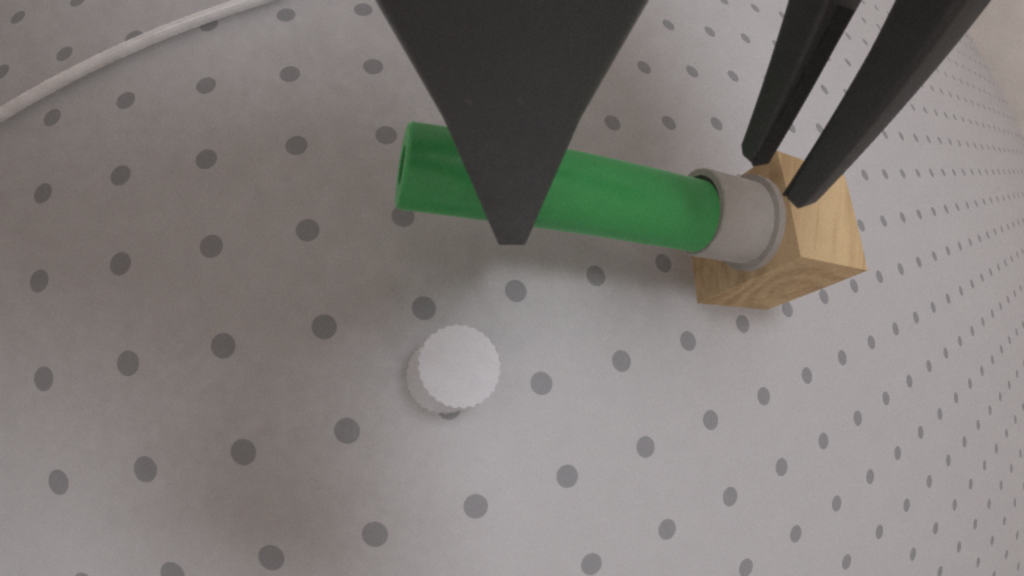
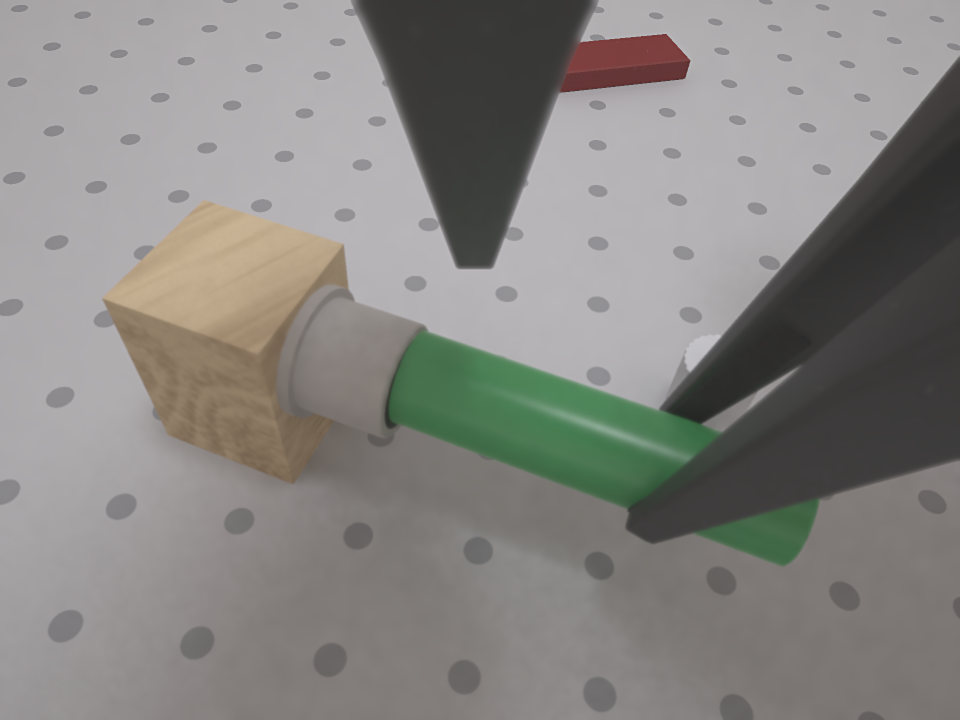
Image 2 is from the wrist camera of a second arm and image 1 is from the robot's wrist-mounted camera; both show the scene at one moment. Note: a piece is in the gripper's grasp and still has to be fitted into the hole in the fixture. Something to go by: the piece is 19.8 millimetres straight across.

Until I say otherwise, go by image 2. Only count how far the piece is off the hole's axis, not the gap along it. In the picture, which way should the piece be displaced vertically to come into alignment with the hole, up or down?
Down

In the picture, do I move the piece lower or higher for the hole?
Move it lower in the picture.

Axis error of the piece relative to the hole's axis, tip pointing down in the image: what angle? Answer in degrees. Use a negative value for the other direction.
0

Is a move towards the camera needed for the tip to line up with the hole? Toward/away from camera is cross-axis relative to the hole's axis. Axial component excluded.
Yes

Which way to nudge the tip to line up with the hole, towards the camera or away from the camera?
Towards
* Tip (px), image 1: [696, 215]
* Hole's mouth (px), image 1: [696, 211]
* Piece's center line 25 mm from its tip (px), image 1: [617, 199]
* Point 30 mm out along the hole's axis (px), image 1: [599, 192]
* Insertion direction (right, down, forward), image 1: [0.94, 0.09, 0.32]
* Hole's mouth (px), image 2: [406, 382]
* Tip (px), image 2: [410, 376]
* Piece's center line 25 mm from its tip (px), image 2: [525, 417]
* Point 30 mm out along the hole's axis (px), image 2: [546, 431]
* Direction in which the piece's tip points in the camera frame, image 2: [-0.93, -0.32, 0.20]
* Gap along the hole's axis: 0.2 mm
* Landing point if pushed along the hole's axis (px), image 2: [409, 376]
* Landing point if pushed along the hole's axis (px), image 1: [697, 215]
